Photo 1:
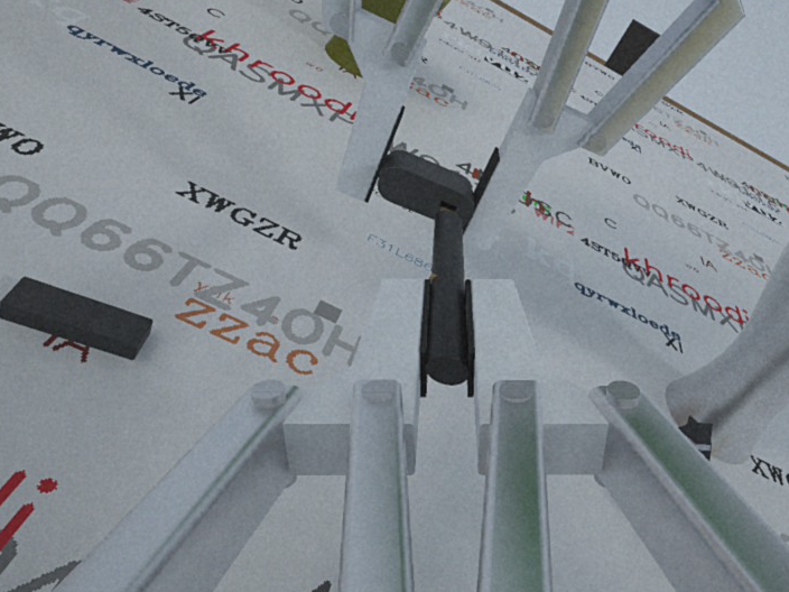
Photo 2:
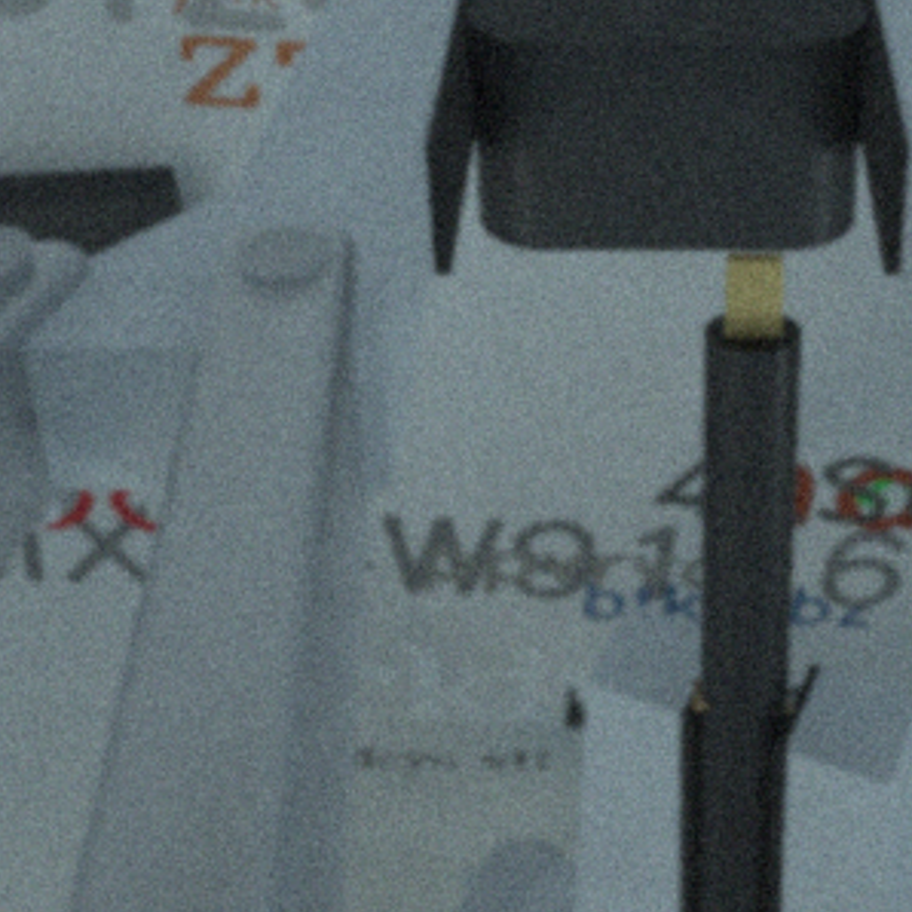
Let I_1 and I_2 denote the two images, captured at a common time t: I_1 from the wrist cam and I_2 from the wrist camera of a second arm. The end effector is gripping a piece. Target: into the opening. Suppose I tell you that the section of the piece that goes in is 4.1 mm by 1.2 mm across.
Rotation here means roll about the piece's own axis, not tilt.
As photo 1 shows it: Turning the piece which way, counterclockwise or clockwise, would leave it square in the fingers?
Counterclockwise
